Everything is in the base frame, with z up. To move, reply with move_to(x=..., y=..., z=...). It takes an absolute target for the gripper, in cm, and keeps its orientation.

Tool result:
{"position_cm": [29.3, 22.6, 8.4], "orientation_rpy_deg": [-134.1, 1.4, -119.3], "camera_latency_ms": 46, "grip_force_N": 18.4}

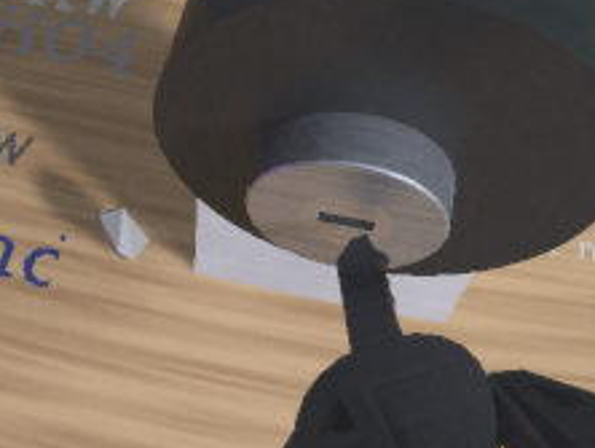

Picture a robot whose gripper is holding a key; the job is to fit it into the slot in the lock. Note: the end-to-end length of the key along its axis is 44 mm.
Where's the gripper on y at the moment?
22.6
